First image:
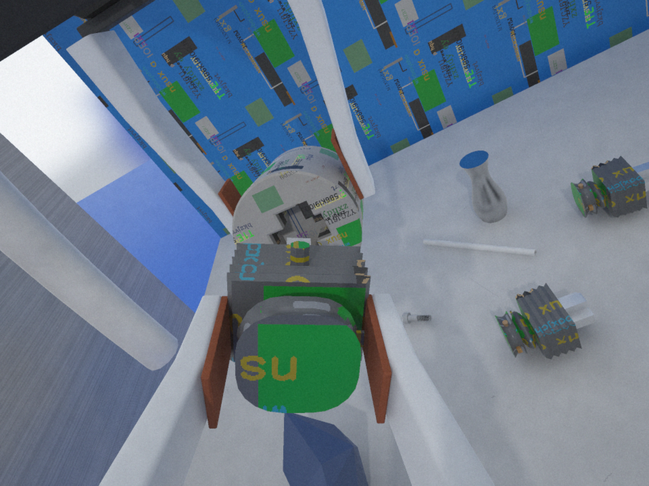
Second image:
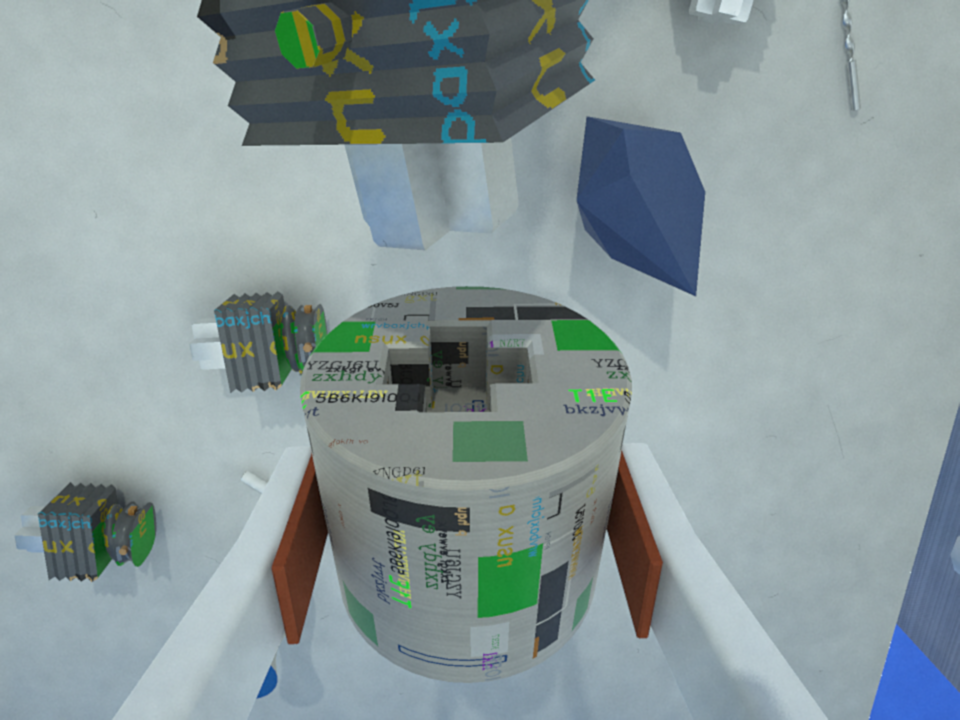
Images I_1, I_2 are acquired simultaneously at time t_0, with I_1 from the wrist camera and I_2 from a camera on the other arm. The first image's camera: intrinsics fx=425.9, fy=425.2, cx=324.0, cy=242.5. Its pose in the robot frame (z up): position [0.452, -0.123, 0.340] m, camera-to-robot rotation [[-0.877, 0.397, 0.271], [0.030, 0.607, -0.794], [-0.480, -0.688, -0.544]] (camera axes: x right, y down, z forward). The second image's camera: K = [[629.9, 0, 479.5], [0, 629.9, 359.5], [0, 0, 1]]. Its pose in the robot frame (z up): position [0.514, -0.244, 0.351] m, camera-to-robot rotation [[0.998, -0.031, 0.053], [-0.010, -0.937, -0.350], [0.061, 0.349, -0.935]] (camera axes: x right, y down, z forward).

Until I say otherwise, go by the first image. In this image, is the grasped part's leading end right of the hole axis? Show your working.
Leading end at (297, 265), hole at (299, 235)
Gap along the axis ≈ 28.4 mm
Pushed straight in, it lands at (306, 238)
Its miss has a component of 7.6 px right
Scale that way ≈ 2.08 px/mm
Offset = 7.6 / 2.08 = 3.7 mm
Answer: Yes

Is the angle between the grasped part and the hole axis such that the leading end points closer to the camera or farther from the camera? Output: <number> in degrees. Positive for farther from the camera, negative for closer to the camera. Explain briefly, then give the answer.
Leading end at (297, 265)
50 mm back along its center line: (298, 334)
If it were straight, that would be at (273, 336)
The difference has a component of 9.3 px closer to the camera
At about 2.6 px/mm, that's 9.3 / 2.6 = 3.6 mm
Its back end leans asin(3.6 / 50) = 4° that way, so its leading end points farther from the camera
Answer: 4

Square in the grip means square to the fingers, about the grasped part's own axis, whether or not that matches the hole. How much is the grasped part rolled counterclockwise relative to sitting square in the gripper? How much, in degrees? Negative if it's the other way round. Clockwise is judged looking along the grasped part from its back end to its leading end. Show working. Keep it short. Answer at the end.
Across its leading end, its midline runs from (268, 264) to (326, 265)
Square in the fingers, that would run from (268, 265) to (326, 264)
So it's rolled about 2° clockwise
Answer: -2

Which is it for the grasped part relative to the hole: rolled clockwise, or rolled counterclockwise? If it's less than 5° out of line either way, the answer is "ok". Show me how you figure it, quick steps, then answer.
Across its leading end, its midline runs from (268, 264) to (326, 265)
Matched to the hole, that would run from (272, 277) to (323, 252)
So it's rolled about 29° clockwise
Answer: Clockwise

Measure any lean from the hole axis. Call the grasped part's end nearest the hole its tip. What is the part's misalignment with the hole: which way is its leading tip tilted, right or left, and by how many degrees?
Left, 8 degrees

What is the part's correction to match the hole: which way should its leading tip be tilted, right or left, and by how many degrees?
Right, 8 degrees

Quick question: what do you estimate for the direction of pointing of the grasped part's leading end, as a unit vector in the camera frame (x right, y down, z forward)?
[-0.06, -0.39, 0.92]

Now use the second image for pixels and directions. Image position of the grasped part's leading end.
(440, 219)

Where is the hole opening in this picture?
(457, 361)

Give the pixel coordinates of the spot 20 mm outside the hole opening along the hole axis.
(456, 269)

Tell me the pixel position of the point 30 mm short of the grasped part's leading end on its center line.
(403, 23)

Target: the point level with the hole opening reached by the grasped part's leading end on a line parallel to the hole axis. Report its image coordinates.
(445, 353)

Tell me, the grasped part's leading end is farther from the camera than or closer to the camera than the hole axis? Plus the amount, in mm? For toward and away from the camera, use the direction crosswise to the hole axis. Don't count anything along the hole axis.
Farther, 2.6 mm

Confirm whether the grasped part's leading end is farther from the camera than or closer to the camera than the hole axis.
Farther
